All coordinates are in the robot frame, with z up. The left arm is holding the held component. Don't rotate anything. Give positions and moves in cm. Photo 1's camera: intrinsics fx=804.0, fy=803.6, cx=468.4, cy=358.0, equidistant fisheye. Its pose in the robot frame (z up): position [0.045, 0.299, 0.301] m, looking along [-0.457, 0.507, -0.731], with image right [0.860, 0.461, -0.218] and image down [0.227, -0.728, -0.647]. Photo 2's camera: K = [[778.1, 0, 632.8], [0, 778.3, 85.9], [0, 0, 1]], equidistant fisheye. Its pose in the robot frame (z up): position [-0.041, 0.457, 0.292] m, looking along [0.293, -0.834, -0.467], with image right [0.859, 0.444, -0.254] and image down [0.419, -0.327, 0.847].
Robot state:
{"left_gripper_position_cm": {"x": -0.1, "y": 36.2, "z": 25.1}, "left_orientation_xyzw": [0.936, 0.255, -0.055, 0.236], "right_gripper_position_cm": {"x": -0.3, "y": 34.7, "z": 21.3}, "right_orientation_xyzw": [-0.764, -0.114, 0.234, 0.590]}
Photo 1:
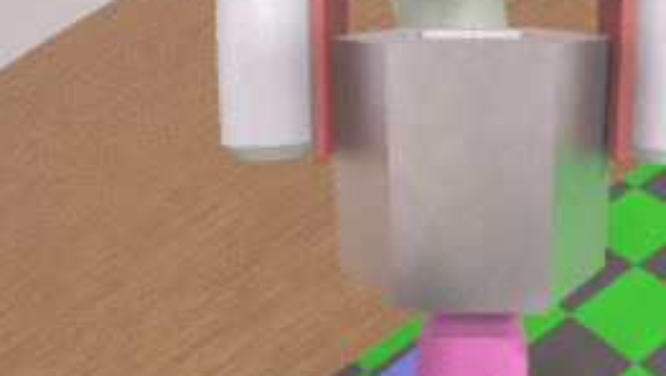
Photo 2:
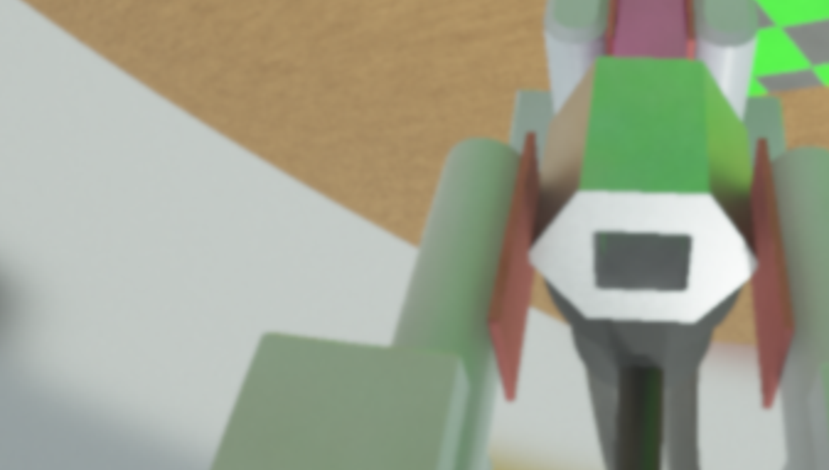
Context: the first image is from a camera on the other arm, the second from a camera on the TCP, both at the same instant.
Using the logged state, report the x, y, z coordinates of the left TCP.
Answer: {"x": -0.1, "y": 36.2, "z": 25.1}
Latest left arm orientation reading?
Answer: [0.936, 0.255, -0.055, 0.236]
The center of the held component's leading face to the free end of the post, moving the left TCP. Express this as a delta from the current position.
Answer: {"x": 0.1, "y": -0.4, "z": -0.5}
